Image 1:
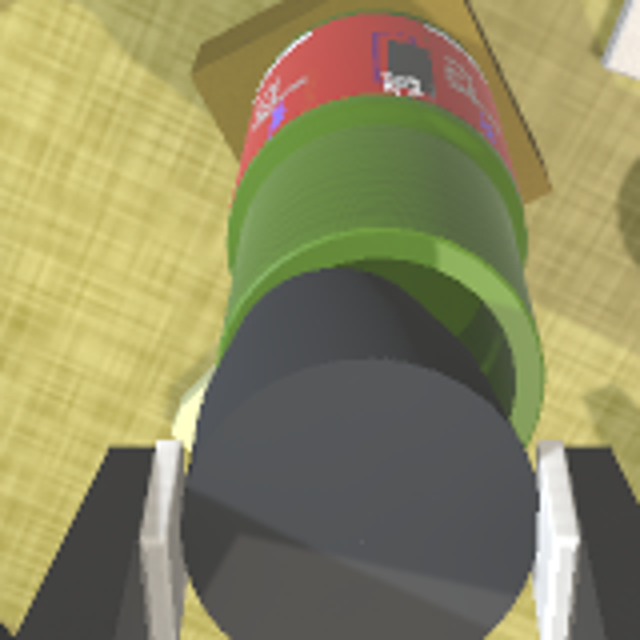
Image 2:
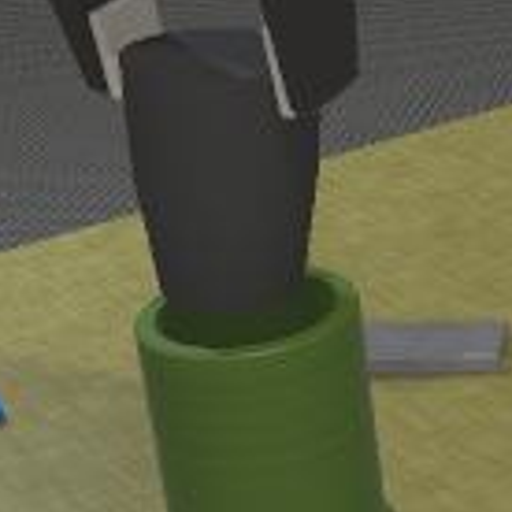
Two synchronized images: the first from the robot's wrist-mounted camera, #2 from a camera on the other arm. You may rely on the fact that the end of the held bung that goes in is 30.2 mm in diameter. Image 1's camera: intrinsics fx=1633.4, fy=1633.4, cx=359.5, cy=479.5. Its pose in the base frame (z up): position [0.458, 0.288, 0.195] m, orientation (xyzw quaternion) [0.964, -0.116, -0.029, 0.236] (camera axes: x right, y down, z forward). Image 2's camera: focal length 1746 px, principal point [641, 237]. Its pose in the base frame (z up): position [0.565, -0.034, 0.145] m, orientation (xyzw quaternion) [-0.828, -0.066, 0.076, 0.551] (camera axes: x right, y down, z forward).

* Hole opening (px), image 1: [380, 387]
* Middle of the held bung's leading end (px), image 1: [336, 370]
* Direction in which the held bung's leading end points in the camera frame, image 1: [-0.07, -0.40, 0.91]
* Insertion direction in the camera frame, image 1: [0.00, -0.46, 0.89]
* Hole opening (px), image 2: [247, 308]
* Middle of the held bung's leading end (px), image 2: [232, 284]
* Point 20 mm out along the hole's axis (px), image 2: [230, 197]
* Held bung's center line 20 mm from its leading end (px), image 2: [226, 173]
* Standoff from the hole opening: 2.3 mm
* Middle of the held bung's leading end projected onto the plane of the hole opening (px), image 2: [234, 297]
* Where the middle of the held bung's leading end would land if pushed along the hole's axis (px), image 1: [336, 362]

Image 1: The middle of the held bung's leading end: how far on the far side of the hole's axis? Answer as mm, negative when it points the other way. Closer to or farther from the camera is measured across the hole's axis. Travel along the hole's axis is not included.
-3.0

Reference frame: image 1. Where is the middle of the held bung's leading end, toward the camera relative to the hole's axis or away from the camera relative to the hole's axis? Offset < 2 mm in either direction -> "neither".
Toward

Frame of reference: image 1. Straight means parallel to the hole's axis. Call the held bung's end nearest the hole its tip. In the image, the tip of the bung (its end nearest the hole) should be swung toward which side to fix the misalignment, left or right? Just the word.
right

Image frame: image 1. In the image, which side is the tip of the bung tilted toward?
Left

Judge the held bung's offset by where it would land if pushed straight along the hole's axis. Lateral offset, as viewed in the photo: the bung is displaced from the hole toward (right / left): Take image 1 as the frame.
Left

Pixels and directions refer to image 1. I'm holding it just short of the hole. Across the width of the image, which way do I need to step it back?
To the right.

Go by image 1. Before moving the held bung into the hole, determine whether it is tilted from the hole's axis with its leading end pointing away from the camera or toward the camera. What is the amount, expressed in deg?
3.6 degrees away

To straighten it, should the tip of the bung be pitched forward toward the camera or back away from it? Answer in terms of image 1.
The tip should be pitched forward toward the camera.

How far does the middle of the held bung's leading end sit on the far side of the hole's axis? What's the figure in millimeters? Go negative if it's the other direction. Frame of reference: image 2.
5.5

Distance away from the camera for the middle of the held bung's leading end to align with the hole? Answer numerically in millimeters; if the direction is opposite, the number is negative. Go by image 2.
-5.5
